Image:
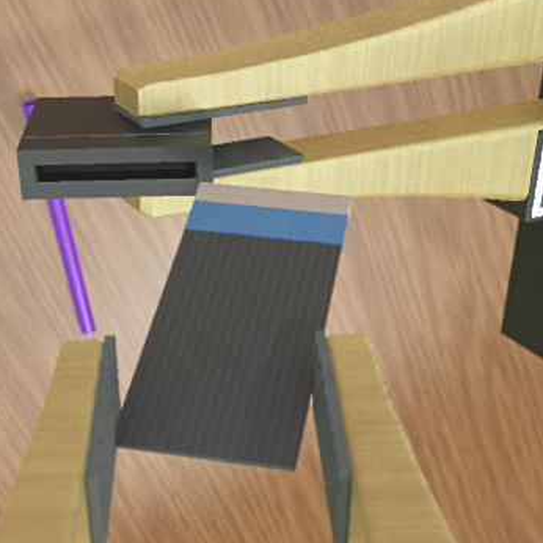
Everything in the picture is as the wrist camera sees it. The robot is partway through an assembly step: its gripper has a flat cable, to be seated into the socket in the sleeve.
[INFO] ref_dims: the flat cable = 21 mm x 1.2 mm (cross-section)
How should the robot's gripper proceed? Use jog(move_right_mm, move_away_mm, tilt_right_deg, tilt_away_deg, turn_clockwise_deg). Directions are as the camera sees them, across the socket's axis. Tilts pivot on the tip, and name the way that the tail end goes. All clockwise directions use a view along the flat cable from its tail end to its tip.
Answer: jog(-22.1, -0.4, 12, -17, 0)
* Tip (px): (275, 192)
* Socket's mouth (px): (115, 173)
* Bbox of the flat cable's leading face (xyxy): [200, 181, 352, 202]
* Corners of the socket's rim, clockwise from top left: (35, 167), (194, 163), (195, 179), (37, 182)
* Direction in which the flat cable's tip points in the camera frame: [0.21, -0.73, 0.65]
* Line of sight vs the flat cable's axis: 39.3°
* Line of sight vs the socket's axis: 21.5°
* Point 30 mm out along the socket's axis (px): (100, 266)
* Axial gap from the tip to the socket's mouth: 5.2 mm
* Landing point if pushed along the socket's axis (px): (273, 178)
